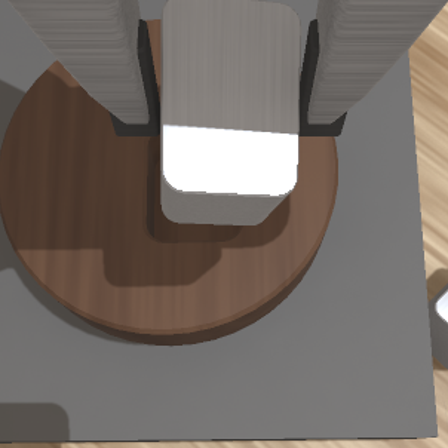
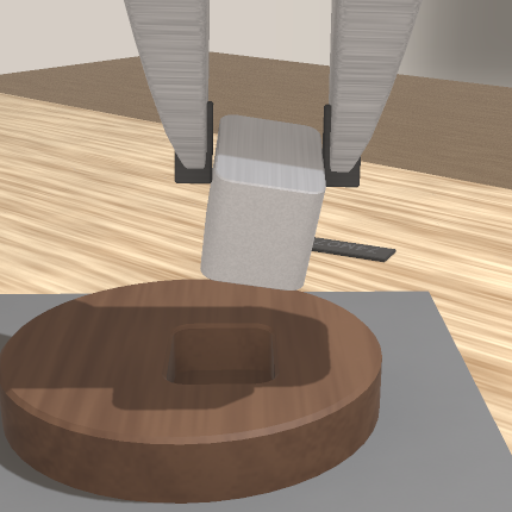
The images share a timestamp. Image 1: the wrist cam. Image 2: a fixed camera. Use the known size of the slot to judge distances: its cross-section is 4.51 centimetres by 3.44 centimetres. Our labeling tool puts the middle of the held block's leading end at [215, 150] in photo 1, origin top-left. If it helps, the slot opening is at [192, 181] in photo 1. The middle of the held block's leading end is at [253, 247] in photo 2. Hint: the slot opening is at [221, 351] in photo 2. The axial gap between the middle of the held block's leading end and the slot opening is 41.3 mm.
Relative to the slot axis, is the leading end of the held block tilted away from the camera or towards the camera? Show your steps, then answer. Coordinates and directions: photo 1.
Leading end at [215, 150]
30 mm back along its center line: [230, 103]
If it were straight, that would be at [209, 69]
The difference has a component of 32.0 px towards the camera
At about 4.03 px/mm, that's 32.0 / 4.03 = 7.9 mm
Its rear end leans asin(7.9 / 30) = 15° that way, so its leading end points away from the camera
=> Away
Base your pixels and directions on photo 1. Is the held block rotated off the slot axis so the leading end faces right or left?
Left
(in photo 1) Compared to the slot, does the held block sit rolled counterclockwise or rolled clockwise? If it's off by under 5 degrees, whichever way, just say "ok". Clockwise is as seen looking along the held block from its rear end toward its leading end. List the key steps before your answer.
Across its leading end, its midline runs from [162, 146] to [267, 153]
Matched to the slot, that would run from [162, 147] to [267, 152]
So it's rolled about 0°
=> ok
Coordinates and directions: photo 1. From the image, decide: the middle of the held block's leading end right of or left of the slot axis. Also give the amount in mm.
Right, 8.5 mm
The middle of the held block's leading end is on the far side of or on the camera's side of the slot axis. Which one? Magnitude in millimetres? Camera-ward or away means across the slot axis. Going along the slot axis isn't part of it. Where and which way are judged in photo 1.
Camera's side, 15.7 mm
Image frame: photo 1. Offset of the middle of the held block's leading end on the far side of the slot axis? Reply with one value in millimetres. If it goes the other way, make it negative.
-15.7
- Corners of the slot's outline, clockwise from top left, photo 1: [147, 126], [238, 124], [240, 238], [145, 240]
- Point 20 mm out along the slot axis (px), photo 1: [187, 148]
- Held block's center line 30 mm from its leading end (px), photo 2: [269, 160]
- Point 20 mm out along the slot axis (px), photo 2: [220, 295]
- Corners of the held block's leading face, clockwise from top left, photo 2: [208, 206], [299, 219], [302, 292], [200, 278]
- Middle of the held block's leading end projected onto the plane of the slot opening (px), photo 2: [253, 370]
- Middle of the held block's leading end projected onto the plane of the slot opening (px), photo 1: [221, 217]
